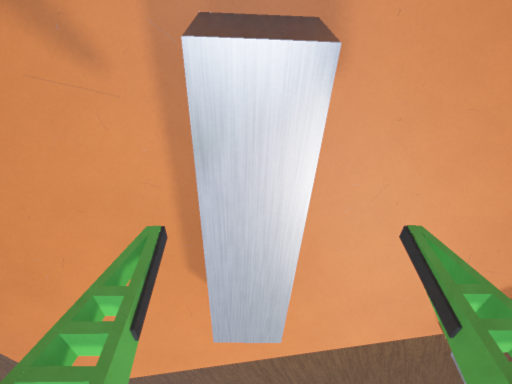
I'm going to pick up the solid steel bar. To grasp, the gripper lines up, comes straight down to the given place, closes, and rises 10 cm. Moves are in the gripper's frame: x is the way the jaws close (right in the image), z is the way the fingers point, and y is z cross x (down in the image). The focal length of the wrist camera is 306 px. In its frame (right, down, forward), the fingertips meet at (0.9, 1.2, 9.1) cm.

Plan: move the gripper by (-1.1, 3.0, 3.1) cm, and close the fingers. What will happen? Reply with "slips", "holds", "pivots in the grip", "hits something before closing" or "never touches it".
holds
